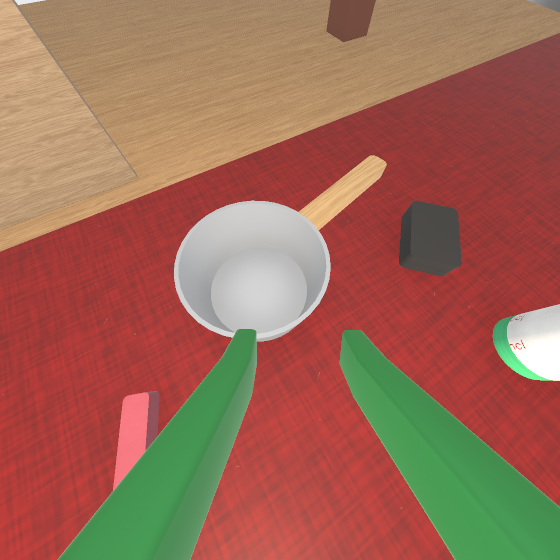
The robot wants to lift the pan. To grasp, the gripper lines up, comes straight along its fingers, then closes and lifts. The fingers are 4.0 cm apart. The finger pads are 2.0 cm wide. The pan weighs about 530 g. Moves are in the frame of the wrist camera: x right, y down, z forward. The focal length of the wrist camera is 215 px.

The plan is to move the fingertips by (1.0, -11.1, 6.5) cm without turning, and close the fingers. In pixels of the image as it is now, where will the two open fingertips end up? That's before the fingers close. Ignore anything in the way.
(278, 178) and (330, 179)

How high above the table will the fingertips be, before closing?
10.2 cm

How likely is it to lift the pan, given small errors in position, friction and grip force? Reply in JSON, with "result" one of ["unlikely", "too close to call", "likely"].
{"result": "unlikely"}
